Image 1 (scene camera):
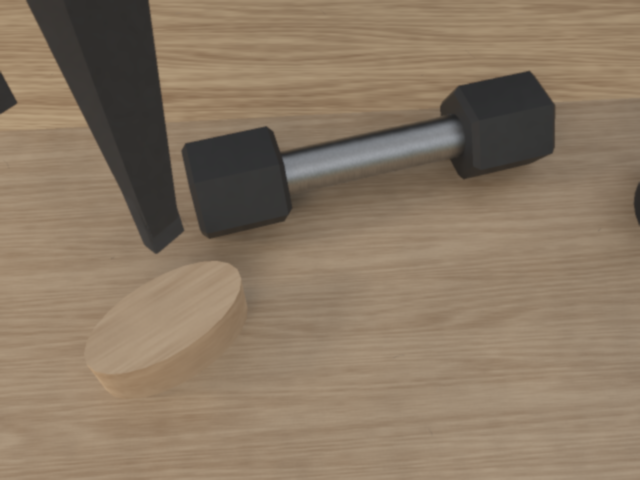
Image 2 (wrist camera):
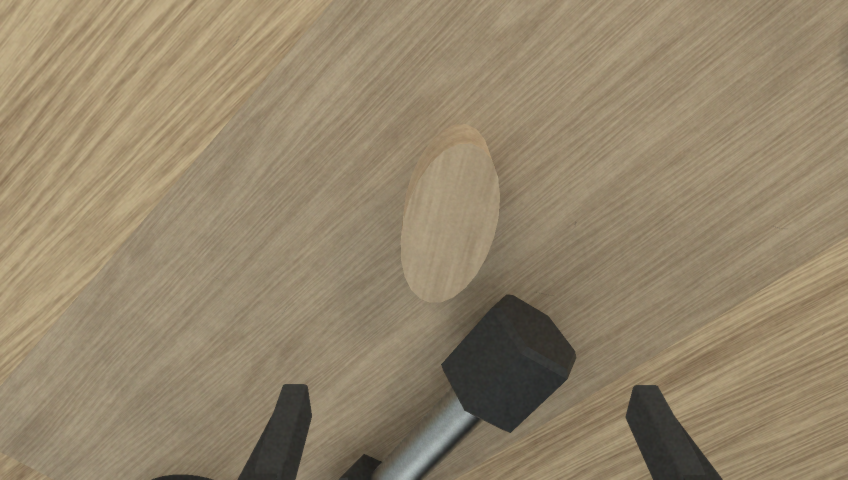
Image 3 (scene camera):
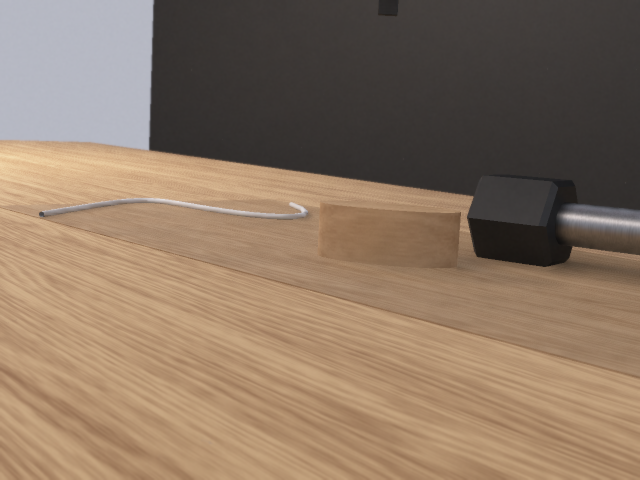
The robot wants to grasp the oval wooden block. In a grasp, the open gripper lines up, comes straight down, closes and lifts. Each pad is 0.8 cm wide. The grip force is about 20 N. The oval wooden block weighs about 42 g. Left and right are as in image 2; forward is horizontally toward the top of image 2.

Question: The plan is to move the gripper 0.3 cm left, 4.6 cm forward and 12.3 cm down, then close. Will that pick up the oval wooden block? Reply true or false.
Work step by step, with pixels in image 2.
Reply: Open fingertips: (352, 96) and (536, 96)
Their height above the table: 1.2 cm
Way in: clear.
Between the pads: nothing. They close 1.1 cm to the side of it.
Answer: false

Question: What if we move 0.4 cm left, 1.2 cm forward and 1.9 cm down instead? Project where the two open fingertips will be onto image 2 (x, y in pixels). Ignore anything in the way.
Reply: (304, 312) and (595, 312)

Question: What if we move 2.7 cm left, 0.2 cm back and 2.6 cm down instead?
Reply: (235, 338) and (499, 338)

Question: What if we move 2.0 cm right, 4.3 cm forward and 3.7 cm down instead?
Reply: (396, 177) and (685, 178)
